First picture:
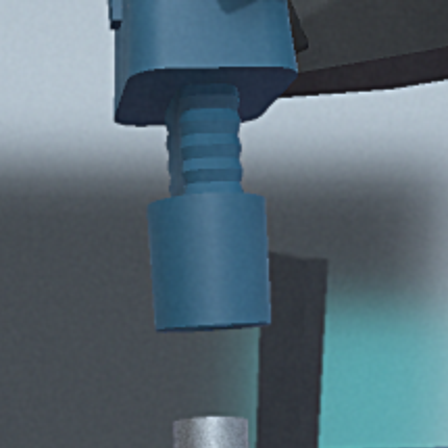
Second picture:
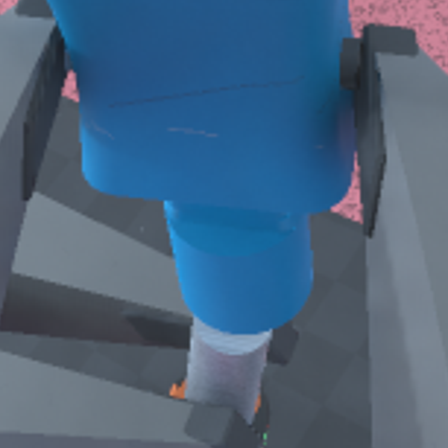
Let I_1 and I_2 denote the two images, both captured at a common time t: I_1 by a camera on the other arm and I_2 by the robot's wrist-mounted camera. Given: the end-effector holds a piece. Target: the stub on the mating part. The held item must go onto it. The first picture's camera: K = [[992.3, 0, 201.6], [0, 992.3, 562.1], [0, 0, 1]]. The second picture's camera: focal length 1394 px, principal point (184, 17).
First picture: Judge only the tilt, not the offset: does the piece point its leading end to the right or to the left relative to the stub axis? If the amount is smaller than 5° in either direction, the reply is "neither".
neither
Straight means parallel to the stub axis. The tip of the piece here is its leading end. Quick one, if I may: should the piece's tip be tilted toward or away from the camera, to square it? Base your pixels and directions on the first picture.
Toward
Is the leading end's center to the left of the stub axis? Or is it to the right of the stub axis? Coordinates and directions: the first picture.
Right
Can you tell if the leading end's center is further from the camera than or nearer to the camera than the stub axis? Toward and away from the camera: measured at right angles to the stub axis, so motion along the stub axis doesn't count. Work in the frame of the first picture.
Further
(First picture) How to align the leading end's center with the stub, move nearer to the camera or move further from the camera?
Nearer
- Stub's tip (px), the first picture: (210, 421)
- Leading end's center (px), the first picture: (213, 328)
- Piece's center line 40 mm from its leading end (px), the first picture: (196, 47)
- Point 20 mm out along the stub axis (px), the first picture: (205, 290)
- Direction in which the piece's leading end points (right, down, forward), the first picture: [0.06, 0.98, 0.19]
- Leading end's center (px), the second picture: (246, 278)
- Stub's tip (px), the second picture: (233, 317)
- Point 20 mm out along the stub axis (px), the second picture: (244, 248)
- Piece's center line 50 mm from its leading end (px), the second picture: (211, 24)
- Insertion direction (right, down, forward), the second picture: [-0.05, 0.63, 0.78]
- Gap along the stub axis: 14.3 mm
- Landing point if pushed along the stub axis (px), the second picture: (238, 326)
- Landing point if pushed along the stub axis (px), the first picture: (216, 422)
